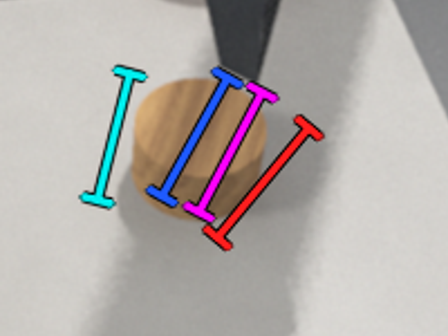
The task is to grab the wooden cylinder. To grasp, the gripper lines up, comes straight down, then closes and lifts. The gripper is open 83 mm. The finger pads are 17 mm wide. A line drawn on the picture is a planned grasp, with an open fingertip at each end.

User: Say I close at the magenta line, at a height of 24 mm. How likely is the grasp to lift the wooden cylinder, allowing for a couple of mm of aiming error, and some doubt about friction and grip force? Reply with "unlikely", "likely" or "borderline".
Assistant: likely
